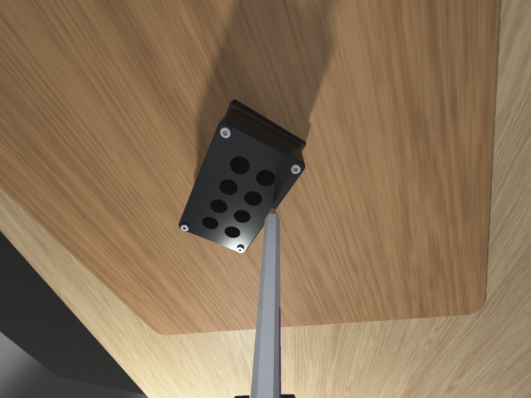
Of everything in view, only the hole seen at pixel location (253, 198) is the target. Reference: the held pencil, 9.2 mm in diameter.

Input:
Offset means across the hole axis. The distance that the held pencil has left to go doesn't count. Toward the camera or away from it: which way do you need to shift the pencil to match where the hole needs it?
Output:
Toward

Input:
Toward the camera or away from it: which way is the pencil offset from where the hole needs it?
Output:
Away

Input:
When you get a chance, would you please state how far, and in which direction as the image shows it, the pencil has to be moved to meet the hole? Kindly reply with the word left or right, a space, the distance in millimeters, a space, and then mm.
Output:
left 13.6 mm

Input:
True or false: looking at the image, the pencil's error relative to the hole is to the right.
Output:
True

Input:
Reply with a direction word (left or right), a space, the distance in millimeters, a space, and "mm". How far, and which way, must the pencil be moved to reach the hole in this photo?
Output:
left 13.6 mm
